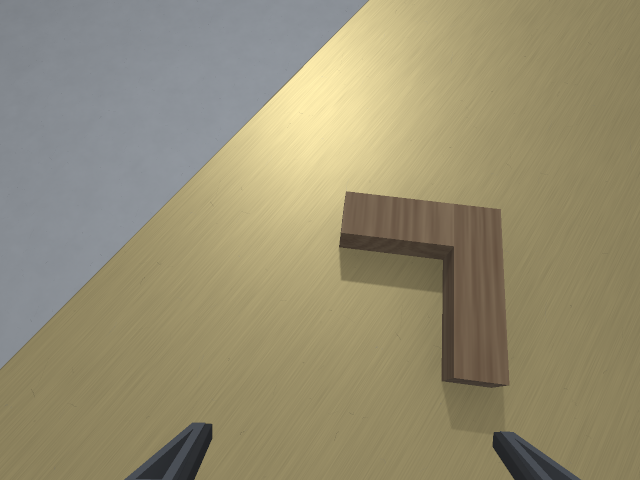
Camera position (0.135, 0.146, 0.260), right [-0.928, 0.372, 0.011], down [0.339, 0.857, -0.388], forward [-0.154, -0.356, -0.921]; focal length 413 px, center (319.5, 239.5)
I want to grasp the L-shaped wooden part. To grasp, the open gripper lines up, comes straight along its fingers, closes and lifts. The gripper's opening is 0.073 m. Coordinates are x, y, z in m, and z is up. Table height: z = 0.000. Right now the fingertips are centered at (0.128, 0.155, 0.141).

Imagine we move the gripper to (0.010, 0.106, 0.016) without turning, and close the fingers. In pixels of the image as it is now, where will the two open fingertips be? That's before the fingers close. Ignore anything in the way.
(419, 266) and (536, 269)

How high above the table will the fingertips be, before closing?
0.016 m

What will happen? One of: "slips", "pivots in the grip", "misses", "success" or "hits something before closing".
success

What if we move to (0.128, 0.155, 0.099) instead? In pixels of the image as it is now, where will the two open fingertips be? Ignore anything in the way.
(239, 426) and (445, 432)

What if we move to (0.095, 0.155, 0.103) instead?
(324, 389) and (529, 395)
